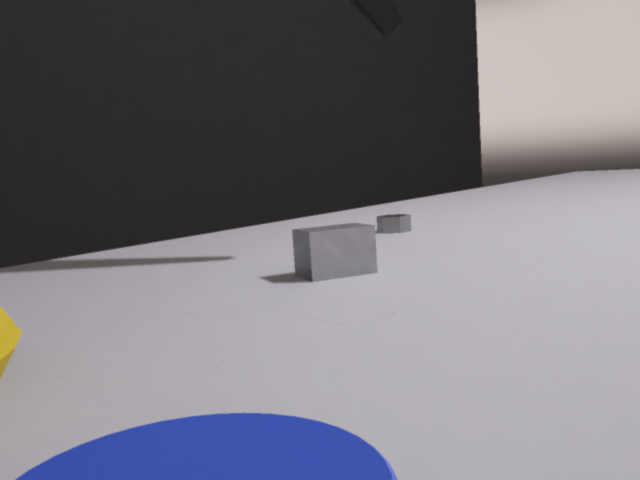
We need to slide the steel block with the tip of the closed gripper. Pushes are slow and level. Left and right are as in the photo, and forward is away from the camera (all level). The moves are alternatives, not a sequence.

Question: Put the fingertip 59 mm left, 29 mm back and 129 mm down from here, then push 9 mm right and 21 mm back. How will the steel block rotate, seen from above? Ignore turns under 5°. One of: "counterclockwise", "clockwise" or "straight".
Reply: straight

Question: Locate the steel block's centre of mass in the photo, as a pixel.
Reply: (334, 251)

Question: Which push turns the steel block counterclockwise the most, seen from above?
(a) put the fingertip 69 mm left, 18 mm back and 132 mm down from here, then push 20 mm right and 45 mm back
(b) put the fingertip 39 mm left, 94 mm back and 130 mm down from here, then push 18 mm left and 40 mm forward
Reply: (a)

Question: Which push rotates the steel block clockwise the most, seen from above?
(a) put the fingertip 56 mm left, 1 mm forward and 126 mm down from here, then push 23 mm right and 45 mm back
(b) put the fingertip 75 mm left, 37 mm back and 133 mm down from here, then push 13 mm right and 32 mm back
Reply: (a)

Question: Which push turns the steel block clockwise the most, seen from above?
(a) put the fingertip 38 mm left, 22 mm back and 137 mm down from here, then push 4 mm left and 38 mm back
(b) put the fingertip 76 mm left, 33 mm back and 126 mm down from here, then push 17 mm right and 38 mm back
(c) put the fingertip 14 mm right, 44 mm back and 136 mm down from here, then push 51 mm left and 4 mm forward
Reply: (a)
